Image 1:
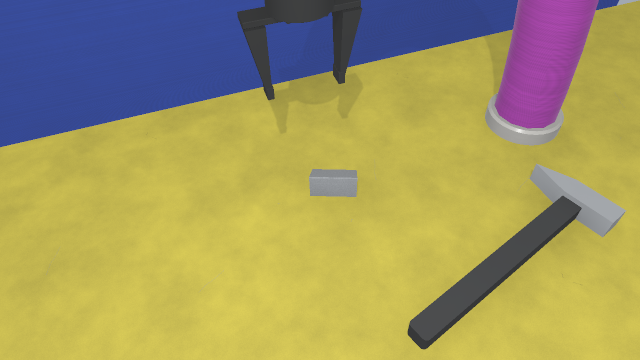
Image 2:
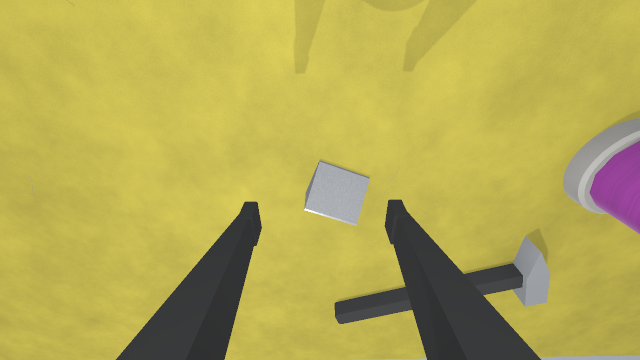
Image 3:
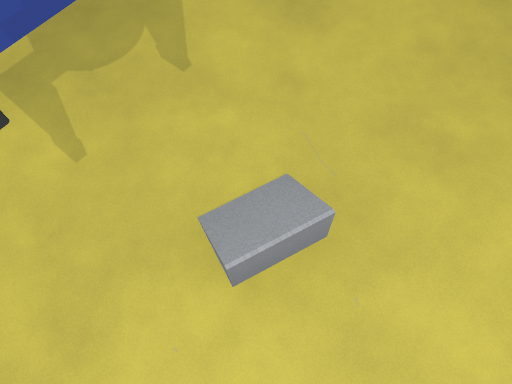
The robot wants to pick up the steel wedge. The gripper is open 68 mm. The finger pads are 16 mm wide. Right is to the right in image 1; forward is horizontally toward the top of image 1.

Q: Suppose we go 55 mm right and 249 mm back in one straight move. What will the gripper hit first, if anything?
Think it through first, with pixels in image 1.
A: Path of the gripper's tip: (304, 86) to (378, 311)
Height above the table: 106 mm to 106 mm
Nothing is in the way.
Answer: Nothing
